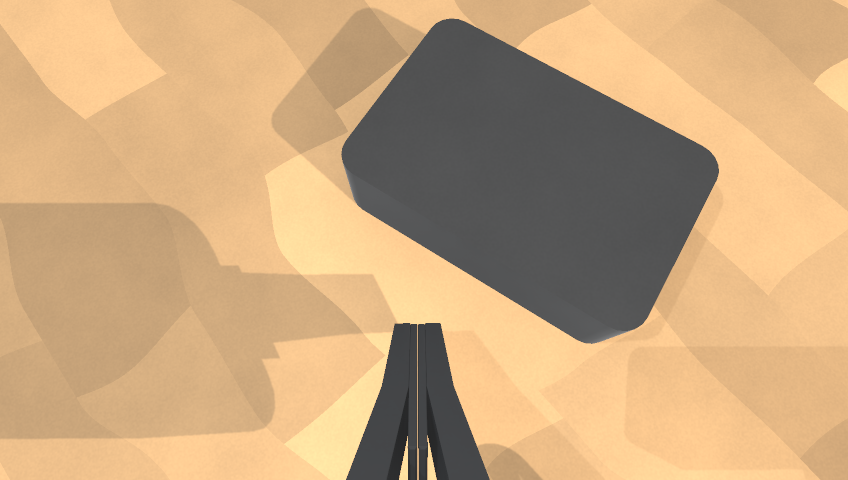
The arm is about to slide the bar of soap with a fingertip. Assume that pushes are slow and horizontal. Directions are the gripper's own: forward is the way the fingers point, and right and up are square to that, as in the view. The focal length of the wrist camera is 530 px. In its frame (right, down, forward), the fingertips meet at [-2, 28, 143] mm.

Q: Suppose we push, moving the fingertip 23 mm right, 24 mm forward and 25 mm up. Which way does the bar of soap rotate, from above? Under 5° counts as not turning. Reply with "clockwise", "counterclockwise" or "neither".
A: neither

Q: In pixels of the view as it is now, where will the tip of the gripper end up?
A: [495, 220]

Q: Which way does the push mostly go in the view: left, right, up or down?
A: up

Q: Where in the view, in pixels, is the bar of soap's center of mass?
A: [520, 180]

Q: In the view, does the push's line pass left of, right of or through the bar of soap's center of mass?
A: Through it

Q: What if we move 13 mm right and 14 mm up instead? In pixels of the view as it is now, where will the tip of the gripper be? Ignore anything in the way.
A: [466, 299]

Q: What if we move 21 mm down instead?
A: [417, 401]

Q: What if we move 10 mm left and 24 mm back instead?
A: [371, 408]
